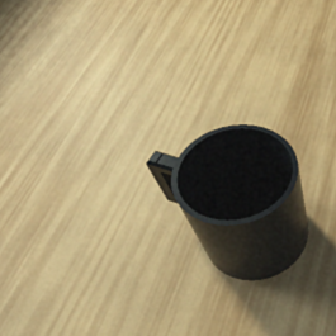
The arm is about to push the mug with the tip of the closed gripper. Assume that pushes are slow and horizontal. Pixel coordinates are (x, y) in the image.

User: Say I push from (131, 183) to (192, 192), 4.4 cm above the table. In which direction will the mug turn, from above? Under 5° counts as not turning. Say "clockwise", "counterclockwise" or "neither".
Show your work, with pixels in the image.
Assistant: In the image, it goes mostly right.
The center of mass is at (241, 208). Projected to the push's height, it's at (238, 199).
The push's line passes through the center of mass.
Pushing right, through the center of mass, slides it with almost no turn.
Answer: neither
